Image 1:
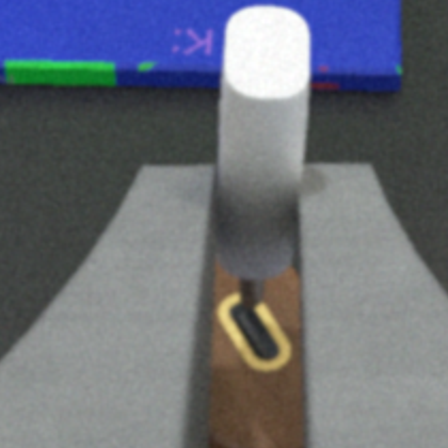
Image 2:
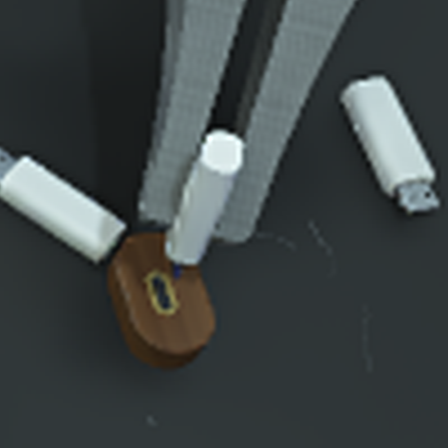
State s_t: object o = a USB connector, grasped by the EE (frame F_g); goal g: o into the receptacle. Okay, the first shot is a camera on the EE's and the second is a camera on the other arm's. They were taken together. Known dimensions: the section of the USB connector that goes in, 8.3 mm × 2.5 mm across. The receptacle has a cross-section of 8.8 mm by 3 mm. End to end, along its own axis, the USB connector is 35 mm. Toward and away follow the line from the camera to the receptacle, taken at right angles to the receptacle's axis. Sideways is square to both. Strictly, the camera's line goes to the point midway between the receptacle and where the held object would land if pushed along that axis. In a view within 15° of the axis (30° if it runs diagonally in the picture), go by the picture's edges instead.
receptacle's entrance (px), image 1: (254, 331)
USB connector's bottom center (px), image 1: (251, 275)
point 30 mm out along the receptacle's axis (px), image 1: (248, 131)
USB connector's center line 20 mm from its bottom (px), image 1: (259, 156)
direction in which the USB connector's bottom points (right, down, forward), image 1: [-0.05, 0.66, 0.75]
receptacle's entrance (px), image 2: (161, 293)
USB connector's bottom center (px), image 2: (176, 265)
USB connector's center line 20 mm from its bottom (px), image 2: (201, 204)
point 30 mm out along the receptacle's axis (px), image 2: (203, 219)
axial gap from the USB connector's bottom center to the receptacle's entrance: 10.3 mm
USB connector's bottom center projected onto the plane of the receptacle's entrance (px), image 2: (163, 289)
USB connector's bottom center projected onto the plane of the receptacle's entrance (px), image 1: (252, 338)

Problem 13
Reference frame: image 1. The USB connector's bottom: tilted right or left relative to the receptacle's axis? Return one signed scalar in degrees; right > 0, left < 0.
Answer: -3.2

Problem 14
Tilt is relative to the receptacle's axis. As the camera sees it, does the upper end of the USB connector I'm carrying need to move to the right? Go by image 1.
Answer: No

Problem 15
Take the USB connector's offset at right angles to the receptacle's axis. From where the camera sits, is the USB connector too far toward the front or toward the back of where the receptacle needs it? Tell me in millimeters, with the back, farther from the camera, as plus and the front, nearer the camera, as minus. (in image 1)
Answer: -1.0 mm

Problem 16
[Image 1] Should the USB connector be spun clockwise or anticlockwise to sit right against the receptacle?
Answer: anticlockwise

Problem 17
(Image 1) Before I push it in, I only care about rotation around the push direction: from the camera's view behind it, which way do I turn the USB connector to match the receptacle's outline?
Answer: Counterclockwise

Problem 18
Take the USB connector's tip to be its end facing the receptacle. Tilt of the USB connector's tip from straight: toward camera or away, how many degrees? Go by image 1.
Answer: Away, 7.2°
